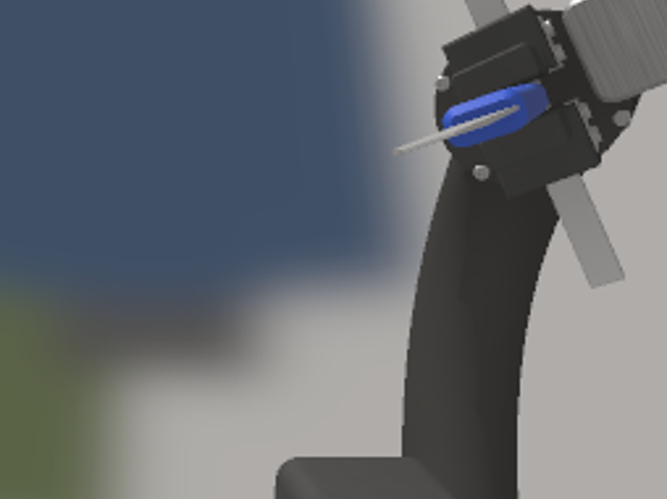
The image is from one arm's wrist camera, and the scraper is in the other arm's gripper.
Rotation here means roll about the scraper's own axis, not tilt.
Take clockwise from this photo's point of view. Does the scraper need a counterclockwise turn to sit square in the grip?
yes

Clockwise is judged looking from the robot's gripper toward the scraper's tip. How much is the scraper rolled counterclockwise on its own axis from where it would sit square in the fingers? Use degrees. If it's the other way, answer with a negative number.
5
